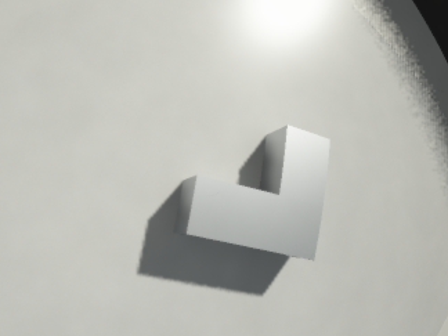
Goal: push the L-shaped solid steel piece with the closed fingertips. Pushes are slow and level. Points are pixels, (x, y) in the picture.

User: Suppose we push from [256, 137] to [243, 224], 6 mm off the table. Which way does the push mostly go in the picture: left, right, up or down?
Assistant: down

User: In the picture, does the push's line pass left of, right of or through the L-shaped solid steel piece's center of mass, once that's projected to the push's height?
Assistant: Left of it

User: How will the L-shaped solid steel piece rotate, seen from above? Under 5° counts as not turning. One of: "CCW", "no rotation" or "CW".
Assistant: CCW
